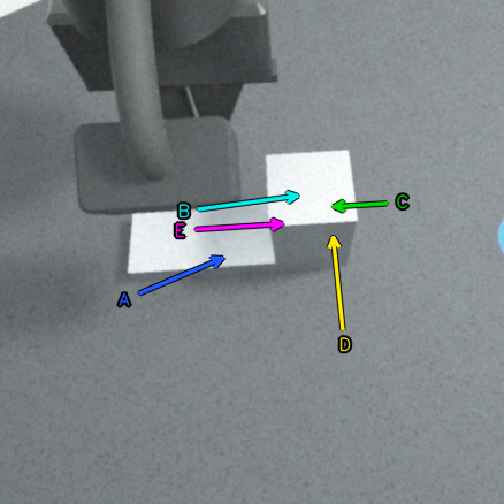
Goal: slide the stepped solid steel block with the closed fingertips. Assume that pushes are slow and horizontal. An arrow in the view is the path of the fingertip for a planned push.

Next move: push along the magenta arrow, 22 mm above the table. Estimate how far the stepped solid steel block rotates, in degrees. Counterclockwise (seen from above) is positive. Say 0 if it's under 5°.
0
